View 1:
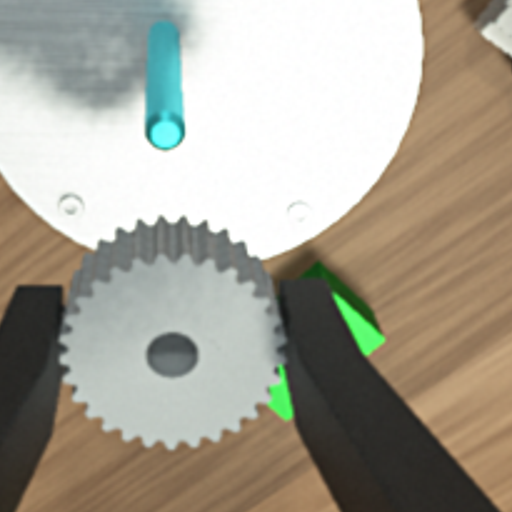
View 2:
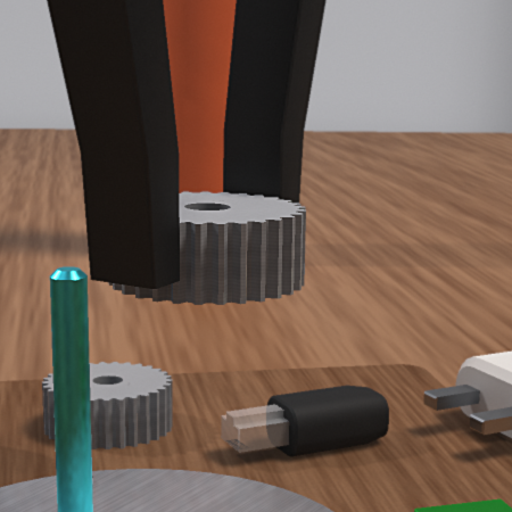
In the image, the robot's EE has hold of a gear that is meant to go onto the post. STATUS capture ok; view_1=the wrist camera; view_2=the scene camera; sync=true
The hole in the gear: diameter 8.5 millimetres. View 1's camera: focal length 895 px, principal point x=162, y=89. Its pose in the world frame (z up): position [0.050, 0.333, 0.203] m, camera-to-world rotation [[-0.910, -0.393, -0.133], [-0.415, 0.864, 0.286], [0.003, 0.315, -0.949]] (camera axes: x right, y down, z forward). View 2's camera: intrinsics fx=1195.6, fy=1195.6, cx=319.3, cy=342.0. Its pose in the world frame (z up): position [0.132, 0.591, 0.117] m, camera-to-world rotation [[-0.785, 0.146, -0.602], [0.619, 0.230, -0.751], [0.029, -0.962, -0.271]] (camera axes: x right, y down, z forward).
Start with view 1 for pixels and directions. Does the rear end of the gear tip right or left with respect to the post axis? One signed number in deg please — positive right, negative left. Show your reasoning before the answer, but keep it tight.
Leading end at x=171, y=307
10 mm back along its center line: x=172, y=340
If it were straight, that would be at x=172, y=340
The difference has a component of 0.0 px right
At about 6.15 px/mm, that's 0.0 / 6.15 = 0.0 mm
Its rear end leans asin(0.0 / 10) = 0° that way
Final answer: 0
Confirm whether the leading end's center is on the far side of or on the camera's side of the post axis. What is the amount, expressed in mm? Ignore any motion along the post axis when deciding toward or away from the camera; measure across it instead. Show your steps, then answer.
View 1: leading end at x=171, y=307, post at x=165, y=134
View 2: leading end at x=207, y=281, post at x=68, y=269
Let g be the gap along the axis, d the offset away from view 1's camera, and s the offset to the right in view 1
s ≈ 0.4 mm
In view 1 it looks 29.9 mm out along the axis: 0.36 g + 0.93 d = 29.9
In view 2 it looks -2.7 mm out along the axis: 0.98 g - 0.13 d + 0.17 s = -2.7
Solving: g = 1.4 mm, d = 31.6 mm
Final answer: Far side, 31.6 mm
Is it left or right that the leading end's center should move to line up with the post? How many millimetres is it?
Left, 0.4 mm
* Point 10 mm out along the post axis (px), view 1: x=165, y=158
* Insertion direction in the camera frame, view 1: [0.00, -0.31, 0.95]
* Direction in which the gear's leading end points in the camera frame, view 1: [0.00, -0.31, 0.95]
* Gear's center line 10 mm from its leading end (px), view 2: x=207, y=228
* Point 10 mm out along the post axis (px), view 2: x=66, y=218
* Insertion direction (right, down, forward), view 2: [-0.03, 0.96, 0.27]
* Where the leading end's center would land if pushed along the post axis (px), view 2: x=207, y=288
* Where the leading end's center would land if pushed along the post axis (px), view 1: x=171, y=302
